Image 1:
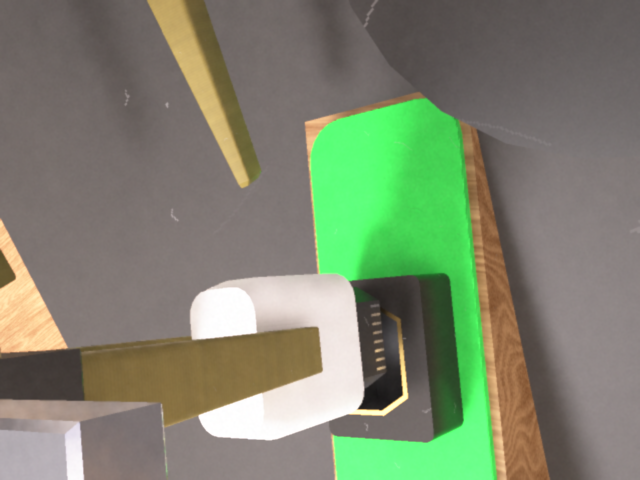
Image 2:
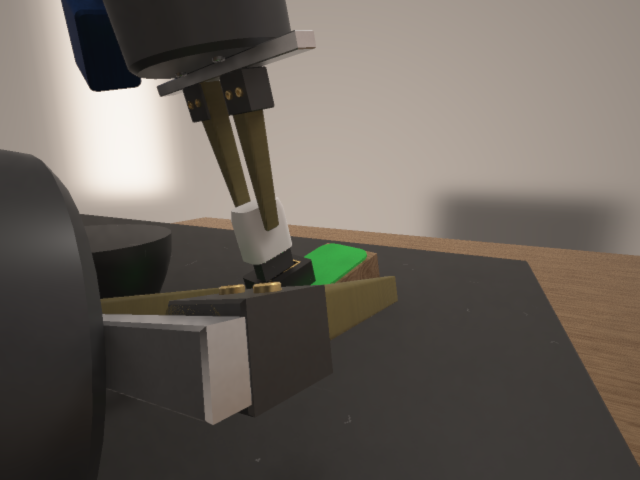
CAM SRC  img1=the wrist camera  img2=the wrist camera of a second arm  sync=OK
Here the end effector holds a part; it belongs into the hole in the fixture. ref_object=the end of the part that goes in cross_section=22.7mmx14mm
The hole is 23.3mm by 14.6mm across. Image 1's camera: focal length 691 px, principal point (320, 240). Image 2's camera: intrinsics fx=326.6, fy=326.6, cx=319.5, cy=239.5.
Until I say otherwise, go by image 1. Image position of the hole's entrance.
(372, 358)

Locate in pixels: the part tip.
(357, 337)

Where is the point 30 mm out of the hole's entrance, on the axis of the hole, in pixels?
(289, 379)

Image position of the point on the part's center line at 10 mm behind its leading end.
(331, 342)

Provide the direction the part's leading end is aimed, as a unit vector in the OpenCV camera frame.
[0.59, 0.01, 0.81]

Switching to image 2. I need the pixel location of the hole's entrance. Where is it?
(277, 268)

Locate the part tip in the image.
(273, 270)

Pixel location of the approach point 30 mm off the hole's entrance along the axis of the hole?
(265, 224)

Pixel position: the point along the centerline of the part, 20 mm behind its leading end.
(265, 240)

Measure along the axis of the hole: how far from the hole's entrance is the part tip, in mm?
1.7 mm

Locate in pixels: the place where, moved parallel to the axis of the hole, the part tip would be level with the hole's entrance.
(273, 273)

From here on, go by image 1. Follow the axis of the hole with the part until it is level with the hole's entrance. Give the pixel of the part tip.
(361, 336)

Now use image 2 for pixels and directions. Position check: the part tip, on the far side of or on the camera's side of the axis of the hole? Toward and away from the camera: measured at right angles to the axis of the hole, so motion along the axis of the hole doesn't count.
camera's side

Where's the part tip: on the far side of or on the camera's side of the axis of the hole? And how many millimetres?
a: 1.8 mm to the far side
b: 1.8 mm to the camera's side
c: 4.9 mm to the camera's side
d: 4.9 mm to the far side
c

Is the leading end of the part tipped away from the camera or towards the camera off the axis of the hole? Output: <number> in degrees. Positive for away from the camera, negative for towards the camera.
0
